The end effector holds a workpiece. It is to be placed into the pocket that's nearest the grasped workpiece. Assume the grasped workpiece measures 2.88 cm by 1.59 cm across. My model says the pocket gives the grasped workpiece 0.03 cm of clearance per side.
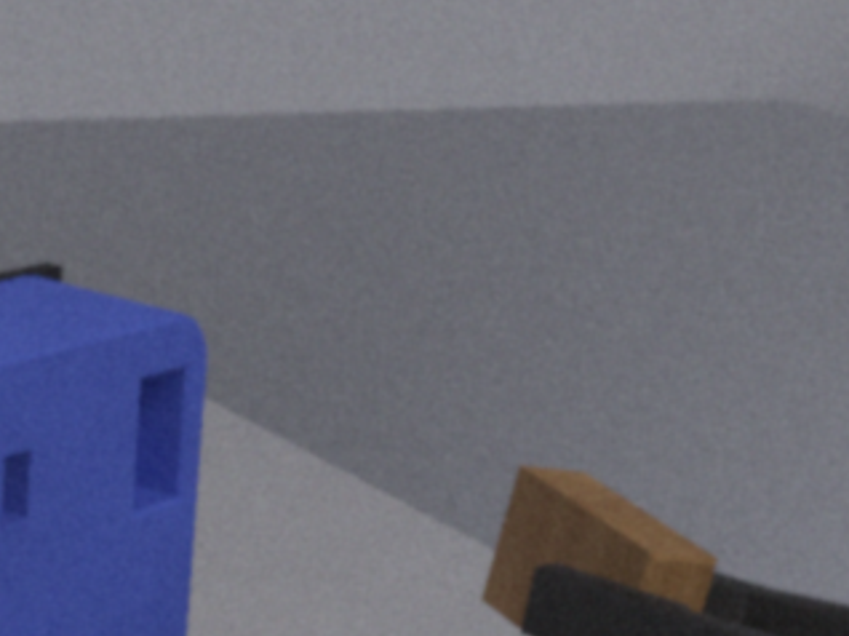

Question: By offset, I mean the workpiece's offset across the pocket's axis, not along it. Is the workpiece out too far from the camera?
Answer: Yes
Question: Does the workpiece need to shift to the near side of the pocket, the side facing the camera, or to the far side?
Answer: near
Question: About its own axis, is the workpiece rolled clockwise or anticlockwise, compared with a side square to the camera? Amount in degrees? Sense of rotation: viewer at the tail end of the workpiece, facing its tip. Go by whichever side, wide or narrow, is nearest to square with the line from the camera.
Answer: anticlockwise, 24°
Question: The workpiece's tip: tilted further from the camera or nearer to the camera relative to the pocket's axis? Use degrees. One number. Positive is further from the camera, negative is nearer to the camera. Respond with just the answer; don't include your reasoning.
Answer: 27
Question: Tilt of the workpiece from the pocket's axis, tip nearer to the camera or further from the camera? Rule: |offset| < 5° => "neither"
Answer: further
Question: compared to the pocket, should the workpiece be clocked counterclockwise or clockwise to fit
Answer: counterclockwise
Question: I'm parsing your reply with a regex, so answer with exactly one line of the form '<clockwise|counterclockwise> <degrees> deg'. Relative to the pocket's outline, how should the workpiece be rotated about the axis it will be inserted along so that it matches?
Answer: counterclockwise 8 deg
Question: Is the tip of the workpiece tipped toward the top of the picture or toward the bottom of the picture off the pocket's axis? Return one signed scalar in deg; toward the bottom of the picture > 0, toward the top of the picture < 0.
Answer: -12
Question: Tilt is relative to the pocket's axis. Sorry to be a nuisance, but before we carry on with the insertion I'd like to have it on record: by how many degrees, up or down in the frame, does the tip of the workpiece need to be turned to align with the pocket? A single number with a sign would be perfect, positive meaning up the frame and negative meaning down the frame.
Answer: -12°
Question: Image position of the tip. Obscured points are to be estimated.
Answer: (530, 534)
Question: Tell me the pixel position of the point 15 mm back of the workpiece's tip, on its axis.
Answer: (568, 561)
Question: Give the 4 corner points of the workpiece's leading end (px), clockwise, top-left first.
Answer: (519, 468), (576, 474), (540, 598), (483, 593)
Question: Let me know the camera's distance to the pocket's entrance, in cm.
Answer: 58.5 cm
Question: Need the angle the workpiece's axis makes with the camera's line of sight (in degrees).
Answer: 39°
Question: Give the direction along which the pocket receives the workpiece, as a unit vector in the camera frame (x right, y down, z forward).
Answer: [-0.82, -0.30, 0.48]
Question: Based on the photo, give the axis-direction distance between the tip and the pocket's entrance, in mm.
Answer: 88.4 mm
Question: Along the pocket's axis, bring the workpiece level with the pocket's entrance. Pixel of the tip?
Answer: (179, 434)
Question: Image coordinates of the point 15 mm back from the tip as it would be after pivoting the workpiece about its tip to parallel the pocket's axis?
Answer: (595, 552)
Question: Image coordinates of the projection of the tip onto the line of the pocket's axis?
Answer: (514, 542)
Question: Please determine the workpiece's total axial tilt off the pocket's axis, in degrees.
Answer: 29°
